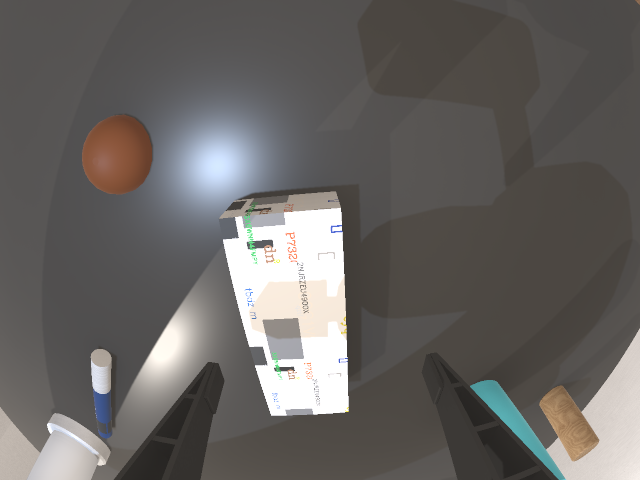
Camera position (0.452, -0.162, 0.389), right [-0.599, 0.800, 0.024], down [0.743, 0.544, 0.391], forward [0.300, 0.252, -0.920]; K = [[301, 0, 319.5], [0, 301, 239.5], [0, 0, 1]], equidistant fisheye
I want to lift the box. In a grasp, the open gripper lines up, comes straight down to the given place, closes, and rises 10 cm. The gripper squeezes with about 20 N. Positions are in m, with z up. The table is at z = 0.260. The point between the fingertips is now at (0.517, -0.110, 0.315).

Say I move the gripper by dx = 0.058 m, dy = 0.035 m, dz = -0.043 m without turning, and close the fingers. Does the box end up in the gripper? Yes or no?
Yes

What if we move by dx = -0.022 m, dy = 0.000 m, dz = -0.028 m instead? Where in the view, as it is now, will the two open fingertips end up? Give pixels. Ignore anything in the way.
(261, 292) and (440, 283)

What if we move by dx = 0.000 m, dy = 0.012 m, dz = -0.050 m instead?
(266, 310) and (410, 302)

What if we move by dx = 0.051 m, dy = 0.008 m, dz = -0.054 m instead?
(218, 354) and (341, 353)

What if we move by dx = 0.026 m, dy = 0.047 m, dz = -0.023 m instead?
(292, 402) and (431, 390)
